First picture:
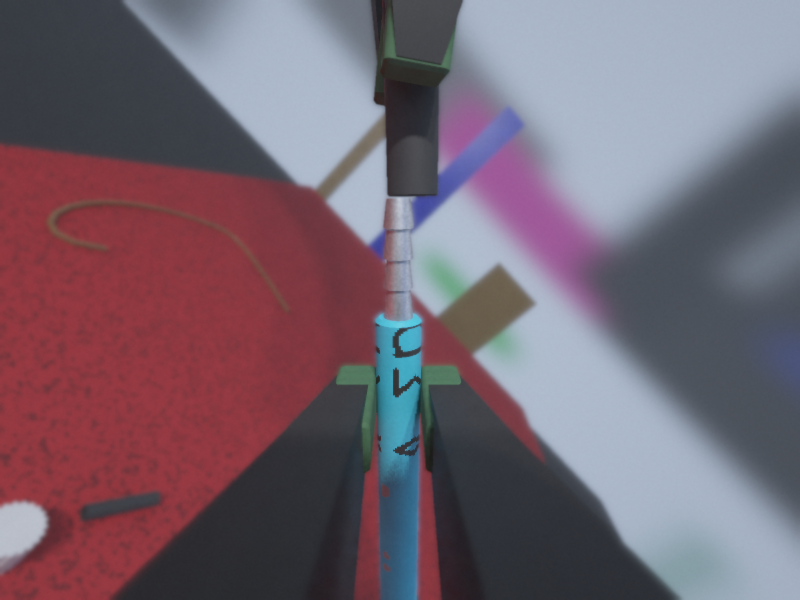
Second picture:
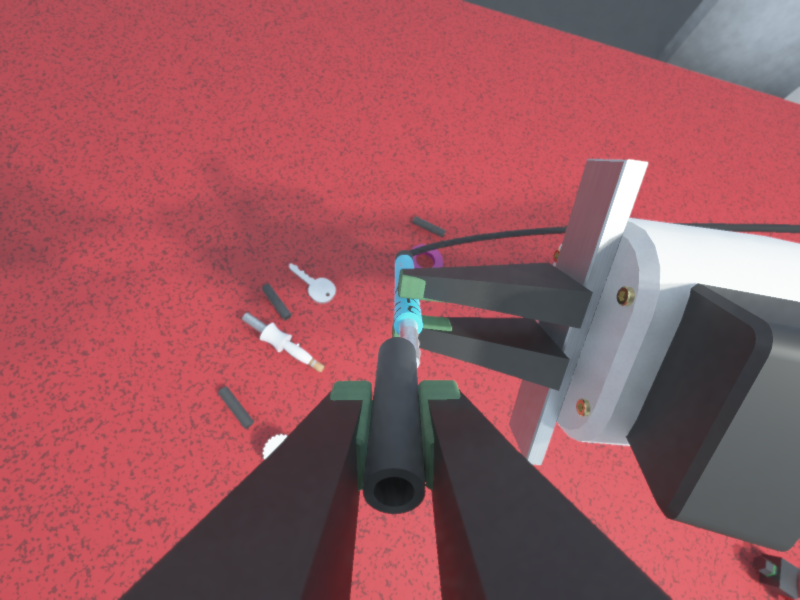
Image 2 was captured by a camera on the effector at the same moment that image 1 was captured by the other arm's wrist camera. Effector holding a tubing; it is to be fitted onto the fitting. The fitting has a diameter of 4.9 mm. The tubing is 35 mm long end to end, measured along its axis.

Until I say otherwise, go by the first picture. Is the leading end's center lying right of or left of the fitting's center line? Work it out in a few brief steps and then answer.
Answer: Leading end at (412, 196), fitting at (398, 198)
Gap along the axis ≈ 0.2 mm
Pushed straight on, it lands at (412, 198)
Its miss has a component of 14.1 px right
Scale that way ≈ 6.45 px/mm
Offset = 14.1 / 6.45 = 2.2 mm
Final answer: right

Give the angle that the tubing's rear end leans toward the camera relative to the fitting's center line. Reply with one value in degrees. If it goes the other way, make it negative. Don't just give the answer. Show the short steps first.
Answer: Leading end at (412, 196)
10 mm back along its center line: (412, 128)
If it were straight, that would be at (413, 128)
The difference has a component of 0.1 px away from the camera
At about 1.22 px/mm, that's 0.1 / 1.22 = 0.1 mm
Its rear end leans asin(0.1 / 10) = 1° that way, so its leading end points toward the camera
Final answer: -1

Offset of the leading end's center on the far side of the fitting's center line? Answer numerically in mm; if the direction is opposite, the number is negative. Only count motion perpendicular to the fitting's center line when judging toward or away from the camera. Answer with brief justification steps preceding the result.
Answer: The first picture: leading end at (412, 196), fitting at (398, 198)
The second picture: leading end at (397, 353), fitting at (410, 363)
Let g be the gap along the axis, d the offset away from the first picture's camera, and s the offset to the right in the first picture
s ≈ 2.2 mm
In the first picture it looks 0.2 mm out along the axis: 1.0 g = 0.2
In the second picture it looks -2.8 mm across the axis (right is positive): -0.98 d + 0.21 s = -2.8
Solving: g = 0.2 mm, d = 3.3 mm
Final answer: 3.3
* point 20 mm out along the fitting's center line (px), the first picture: (398, 46)
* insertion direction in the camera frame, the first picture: [0.00, 0.96, 0.26]
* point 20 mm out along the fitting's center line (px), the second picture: (414, 424)
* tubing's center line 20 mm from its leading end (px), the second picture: (395, 413)
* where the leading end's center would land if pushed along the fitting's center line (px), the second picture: (397, 352)

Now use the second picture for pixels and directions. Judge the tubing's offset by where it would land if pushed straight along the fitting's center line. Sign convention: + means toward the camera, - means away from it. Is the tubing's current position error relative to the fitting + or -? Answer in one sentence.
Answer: The error is +.
